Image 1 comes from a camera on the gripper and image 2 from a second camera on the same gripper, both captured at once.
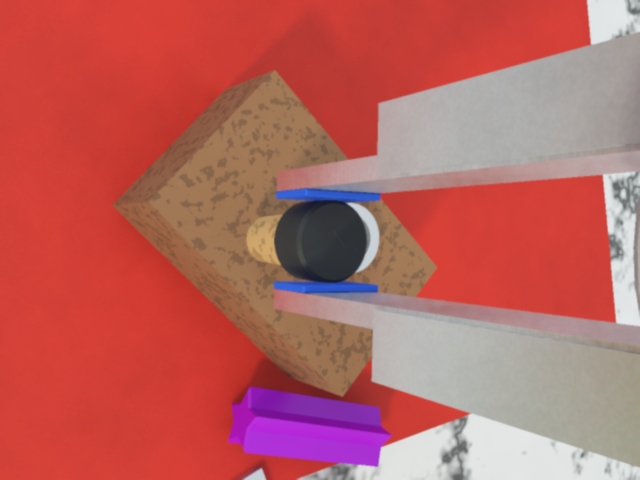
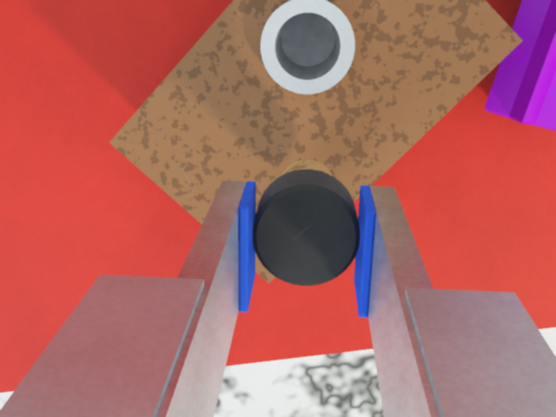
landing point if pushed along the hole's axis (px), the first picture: [258, 239]
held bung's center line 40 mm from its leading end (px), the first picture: [332, 241]
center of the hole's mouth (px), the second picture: [307, 46]
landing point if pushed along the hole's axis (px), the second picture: [306, 179]
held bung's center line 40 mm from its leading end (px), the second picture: [306, 236]
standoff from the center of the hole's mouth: 7 mm
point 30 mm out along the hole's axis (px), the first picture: [401, 239]
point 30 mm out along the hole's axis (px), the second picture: [307, 55]
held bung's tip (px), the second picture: [306, 185]
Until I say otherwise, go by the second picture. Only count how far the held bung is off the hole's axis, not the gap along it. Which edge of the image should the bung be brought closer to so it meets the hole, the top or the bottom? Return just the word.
top
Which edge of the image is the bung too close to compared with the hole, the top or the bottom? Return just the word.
bottom
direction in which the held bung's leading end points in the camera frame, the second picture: [0.05, -0.30, 0.95]
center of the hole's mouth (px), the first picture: [350, 238]
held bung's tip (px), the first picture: [267, 239]
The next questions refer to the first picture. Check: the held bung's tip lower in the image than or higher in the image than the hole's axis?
lower
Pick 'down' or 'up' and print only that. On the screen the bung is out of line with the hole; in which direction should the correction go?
up
